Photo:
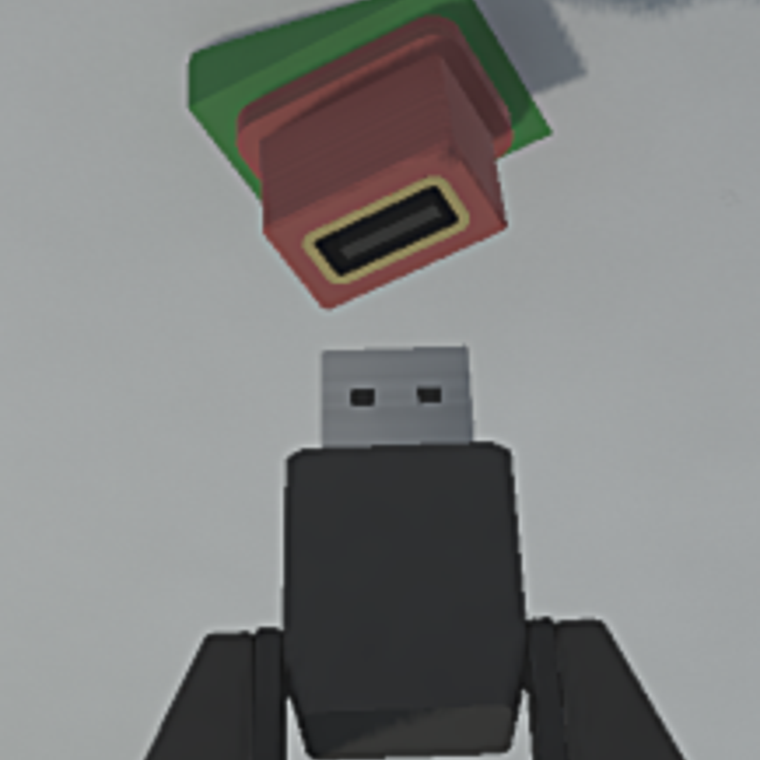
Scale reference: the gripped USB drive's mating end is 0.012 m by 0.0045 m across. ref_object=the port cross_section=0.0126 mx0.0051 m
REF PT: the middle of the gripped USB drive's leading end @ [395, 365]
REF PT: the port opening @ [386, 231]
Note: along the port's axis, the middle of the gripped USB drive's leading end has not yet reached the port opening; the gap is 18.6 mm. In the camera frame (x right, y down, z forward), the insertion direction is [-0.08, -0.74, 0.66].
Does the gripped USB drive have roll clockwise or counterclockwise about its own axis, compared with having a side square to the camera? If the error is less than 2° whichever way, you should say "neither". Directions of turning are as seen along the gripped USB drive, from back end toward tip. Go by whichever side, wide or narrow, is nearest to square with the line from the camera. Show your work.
Across its tip, its midline runs from [322, 368] to [468, 363]
Square to the camera, that would run from [322, 368] to [468, 363]
So it's rolled about 0°
So: neither
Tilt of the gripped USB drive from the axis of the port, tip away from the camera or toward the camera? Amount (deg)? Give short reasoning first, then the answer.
If it were straight, the gripped USB drive would be seen about 44° from end-on
It's seen about 45° from end-on
Its back end leans 45 - 44 = 1° away from the camera, so its tip points toward the camera
So: Toward, 1°
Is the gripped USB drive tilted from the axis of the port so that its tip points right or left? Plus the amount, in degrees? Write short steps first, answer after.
Tip at [395, 365]
30 mm back along its center line: [405, 660]
If it were straight, that would be at [428, 656]
The difference has a component of 22.9 px left
At about 13.93 px/mm, that's 22.9 / 13.93 = 1.6 mm
Its back end leans asin(1.6 / 30) = 3° that way, so its tip points right
So: Right, 3°
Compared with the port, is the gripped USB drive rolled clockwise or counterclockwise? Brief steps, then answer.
Across its tip, its midline runs from [322, 368] to [468, 363]
Matched to the port, that would run from [331, 391] to [460, 339]
So it's rolled about 27° clockwise
So: Clockwise
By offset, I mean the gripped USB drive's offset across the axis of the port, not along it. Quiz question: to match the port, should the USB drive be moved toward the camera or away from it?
Away from it
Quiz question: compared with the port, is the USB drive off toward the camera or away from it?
Toward it
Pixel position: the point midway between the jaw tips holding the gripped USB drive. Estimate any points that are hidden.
[405, 651]
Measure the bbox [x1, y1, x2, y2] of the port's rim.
[310, 182, 462, 278]
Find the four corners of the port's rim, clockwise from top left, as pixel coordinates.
[310, 241], [435, 182], [462, 221], [338, 278]
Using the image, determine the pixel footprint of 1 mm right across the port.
11.2
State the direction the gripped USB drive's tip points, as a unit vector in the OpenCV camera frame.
[-0.03, -0.75, 0.66]
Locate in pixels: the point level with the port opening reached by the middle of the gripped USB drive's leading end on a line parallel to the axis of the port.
[378, 219]
